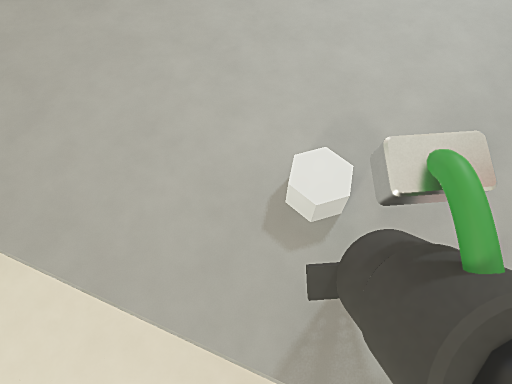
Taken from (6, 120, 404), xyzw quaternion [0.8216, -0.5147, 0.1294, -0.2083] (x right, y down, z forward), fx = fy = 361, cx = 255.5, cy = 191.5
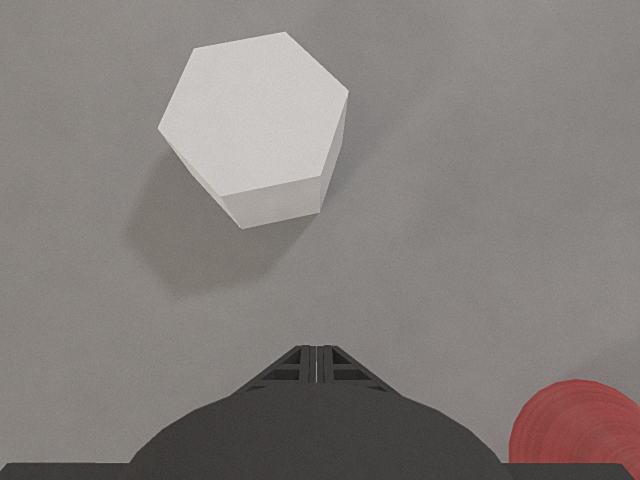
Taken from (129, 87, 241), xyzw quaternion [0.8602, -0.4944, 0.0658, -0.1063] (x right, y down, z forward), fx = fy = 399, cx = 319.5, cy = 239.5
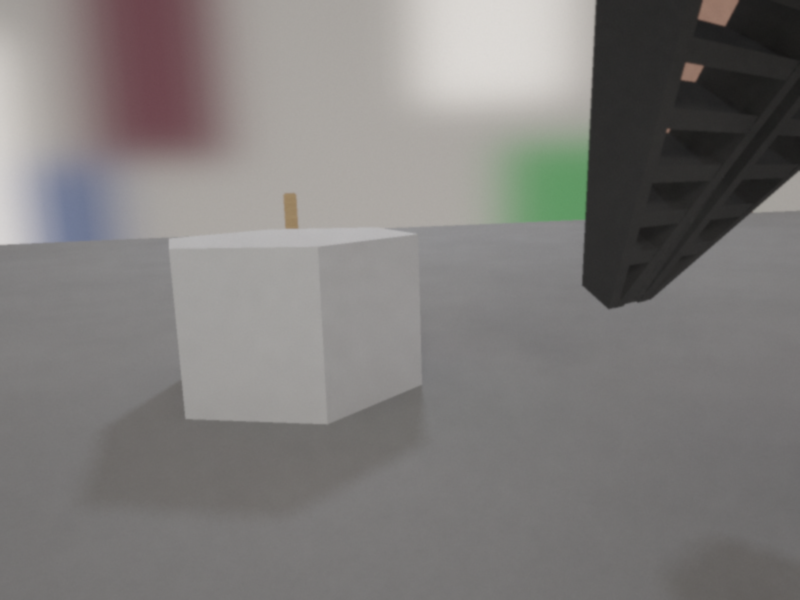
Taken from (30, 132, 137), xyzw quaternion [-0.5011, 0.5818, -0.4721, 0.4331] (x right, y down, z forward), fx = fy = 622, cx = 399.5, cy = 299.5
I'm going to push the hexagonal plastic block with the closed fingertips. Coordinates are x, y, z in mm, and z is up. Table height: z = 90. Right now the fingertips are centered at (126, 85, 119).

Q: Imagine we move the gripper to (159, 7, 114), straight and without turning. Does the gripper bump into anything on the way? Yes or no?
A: No

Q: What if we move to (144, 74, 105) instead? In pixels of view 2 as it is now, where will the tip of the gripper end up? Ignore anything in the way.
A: (369, 322)

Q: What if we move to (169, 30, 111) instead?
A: (531, 322)

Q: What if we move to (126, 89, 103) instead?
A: (306, 347)
